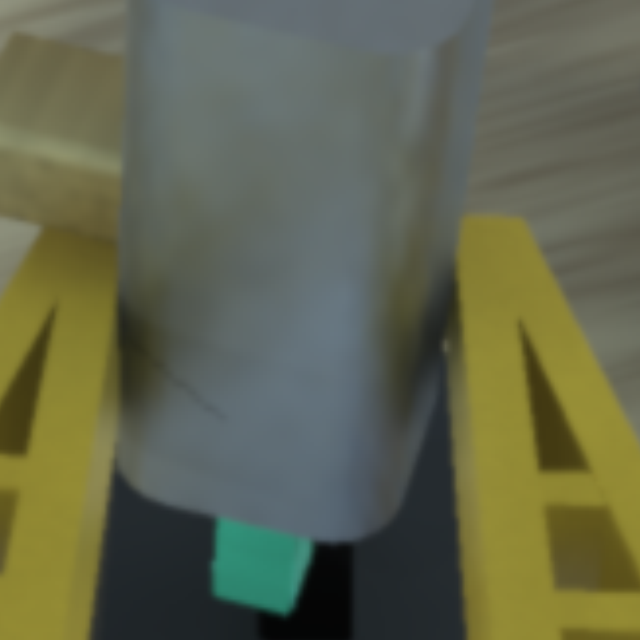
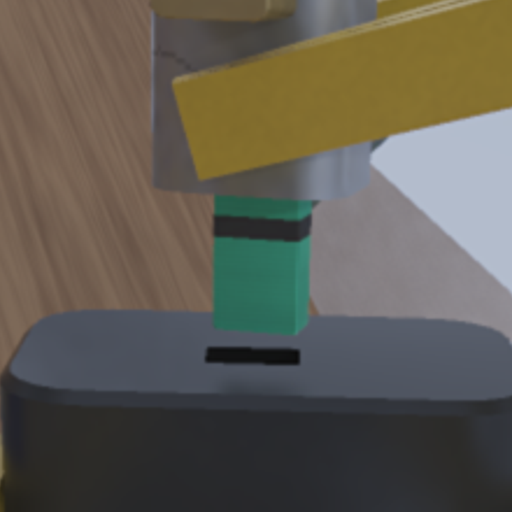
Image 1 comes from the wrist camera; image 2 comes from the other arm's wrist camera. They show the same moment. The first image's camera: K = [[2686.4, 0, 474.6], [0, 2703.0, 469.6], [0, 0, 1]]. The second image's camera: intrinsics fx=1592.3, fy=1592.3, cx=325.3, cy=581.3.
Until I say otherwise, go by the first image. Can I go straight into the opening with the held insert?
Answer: No. Swing the held insert's rear end 2.3° left, pivoting on its tip. Roll it 14.1° counterclockwise, as seen from its rear end. Move the held insert 2 mm right and 1 mm away from the camera. Then guide it straight in.
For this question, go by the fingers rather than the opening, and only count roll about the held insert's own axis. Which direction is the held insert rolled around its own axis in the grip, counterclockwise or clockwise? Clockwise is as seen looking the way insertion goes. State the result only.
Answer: Clockwise
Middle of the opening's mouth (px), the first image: (305, 589)
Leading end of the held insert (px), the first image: (267, 561)
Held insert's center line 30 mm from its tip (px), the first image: (303, 139)
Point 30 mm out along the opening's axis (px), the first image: (322, 181)
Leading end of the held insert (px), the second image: (261, 327)
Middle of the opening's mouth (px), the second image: (253, 355)
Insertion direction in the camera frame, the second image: [-0.04, 0.92, 0.40]
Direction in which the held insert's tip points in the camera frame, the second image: [-0.03, 0.93, 0.36]
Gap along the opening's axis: 3 mm
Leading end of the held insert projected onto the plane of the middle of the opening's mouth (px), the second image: (260, 363)
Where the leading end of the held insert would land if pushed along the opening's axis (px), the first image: (266, 596)
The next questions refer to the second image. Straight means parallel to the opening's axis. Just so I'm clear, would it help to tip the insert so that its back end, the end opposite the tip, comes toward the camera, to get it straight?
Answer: Yes
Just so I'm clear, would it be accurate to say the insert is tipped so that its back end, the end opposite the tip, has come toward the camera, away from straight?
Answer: No
